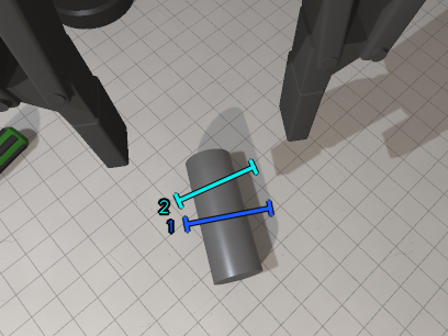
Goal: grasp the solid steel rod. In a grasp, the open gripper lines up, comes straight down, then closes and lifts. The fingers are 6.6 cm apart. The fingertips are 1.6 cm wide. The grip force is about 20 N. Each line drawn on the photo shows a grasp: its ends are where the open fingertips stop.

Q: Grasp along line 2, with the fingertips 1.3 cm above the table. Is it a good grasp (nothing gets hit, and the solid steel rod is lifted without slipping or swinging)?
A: No
